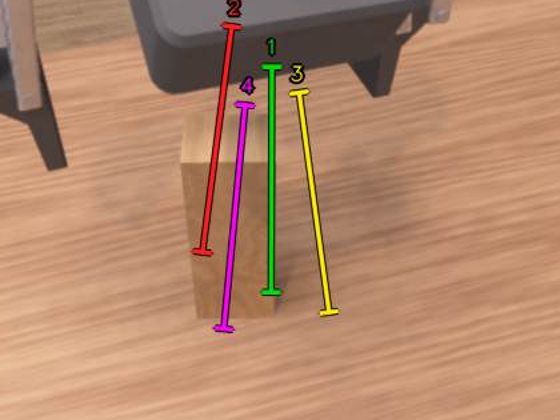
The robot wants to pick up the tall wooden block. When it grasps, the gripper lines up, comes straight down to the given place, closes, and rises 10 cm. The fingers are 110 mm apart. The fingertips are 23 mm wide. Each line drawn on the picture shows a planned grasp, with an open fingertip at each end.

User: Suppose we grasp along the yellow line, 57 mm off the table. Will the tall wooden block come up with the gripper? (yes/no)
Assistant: no
